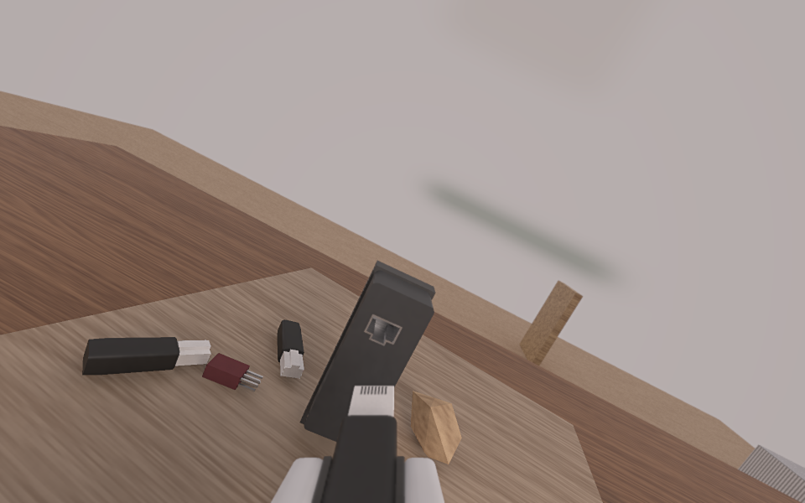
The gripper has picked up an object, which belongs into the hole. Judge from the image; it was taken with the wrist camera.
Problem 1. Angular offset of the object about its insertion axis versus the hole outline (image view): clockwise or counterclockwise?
counterclockwise

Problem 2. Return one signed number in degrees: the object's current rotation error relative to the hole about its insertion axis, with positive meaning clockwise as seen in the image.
-25.9

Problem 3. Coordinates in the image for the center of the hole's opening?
(383, 329)

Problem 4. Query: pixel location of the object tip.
(374, 395)

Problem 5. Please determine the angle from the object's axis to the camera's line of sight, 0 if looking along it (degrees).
36.6 degrees

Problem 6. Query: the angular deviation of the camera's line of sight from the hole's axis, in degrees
25.6 degrees

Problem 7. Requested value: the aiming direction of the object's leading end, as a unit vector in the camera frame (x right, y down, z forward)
[0.00, -0.22, 0.97]

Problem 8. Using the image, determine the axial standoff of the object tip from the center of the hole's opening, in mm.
43.0 mm

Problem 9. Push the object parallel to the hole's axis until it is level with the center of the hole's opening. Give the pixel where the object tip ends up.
(382, 331)
